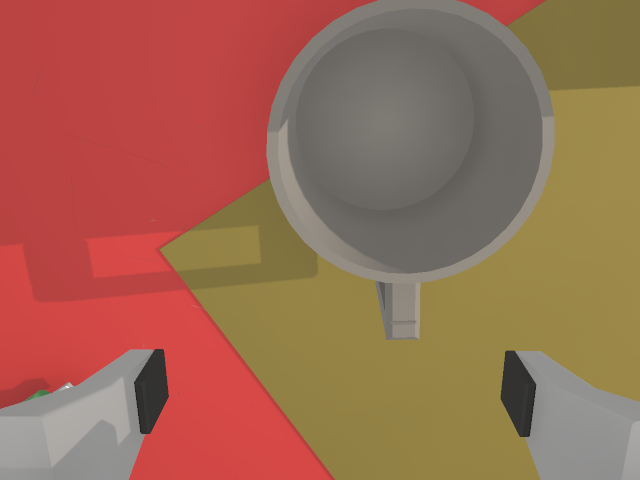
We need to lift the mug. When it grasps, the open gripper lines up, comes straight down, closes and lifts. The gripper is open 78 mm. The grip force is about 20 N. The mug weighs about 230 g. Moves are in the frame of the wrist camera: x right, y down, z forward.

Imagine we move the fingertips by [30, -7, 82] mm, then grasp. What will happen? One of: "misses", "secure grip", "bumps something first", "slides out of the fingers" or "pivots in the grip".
secure grip

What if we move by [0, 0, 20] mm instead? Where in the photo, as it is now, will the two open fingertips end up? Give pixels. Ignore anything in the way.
[188, 354] and [476, 355]

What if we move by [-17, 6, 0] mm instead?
[93, 400] and [427, 402]
